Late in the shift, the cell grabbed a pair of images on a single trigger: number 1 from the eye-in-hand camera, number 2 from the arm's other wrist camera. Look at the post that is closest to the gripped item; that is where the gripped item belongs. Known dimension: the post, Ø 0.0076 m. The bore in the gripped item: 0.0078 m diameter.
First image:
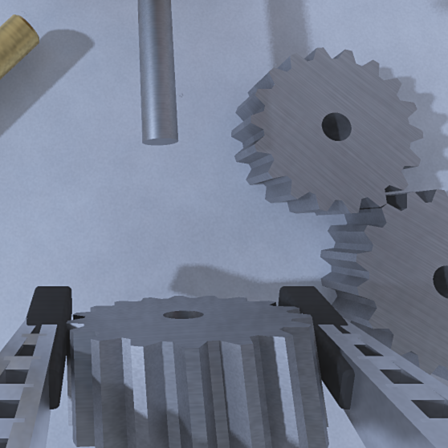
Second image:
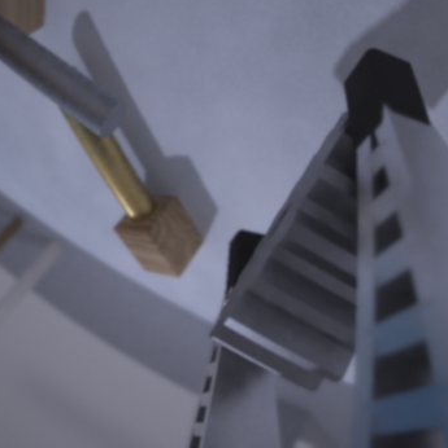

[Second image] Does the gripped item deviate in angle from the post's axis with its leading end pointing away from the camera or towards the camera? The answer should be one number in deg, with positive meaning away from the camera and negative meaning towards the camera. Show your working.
If it were straight, the gripped item would be seen about 95° from end-on
It's seen about 93° from end-on
Its back end leans 95 - 93 = 2° towards the camera, so its leading end points away from the camera
Final answer: 2
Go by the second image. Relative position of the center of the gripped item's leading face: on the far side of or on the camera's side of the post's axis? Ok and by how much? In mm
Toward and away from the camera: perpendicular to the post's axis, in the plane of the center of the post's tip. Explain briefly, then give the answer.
The second image: leading end at (280, 220), post at (113, 120)
The first image: leading end at (183, 314), post at (160, 141)
Let g be the gap along the axis, d the offset away from the second image's camera, and s the offset downward in the second image
s ≈ -1.4 mm
In the second image it looks 31.1 mm out along the axis: 0.93 g + 0.36 d = 31.1
In the first image it looks 3.0 mm across the axis (right is positive): -0.88 d - 0.48 s = 3.0
Solving: g = 34.5 mm, d = -2.6 mm
Final answer: camera's side, 2.6 mm
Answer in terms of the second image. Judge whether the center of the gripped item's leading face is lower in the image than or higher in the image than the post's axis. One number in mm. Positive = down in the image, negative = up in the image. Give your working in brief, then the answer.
Leading end at (280, 220), post at (113, 120)
Gap along the axis ≈ 34.4 mm
Pushed straight on, it lands at (113, 110)
Its miss has a component of 8.1 px up in the image
Scale that way ≈ 5.6 px/mm
Offset = 8.1 / 5.6 = 1.4 mm
Final answer: -1.4
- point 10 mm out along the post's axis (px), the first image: (162, 189)
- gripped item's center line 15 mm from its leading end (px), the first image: (190, 400)
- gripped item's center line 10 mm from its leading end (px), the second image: (331, 250)
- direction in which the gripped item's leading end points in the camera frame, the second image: [-0.85, -0.52, 0.06]
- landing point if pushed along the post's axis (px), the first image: (174, 141)
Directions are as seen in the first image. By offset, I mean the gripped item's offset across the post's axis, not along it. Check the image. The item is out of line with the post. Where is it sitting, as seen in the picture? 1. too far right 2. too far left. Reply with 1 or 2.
1
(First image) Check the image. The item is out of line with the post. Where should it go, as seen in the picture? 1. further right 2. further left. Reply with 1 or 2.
2
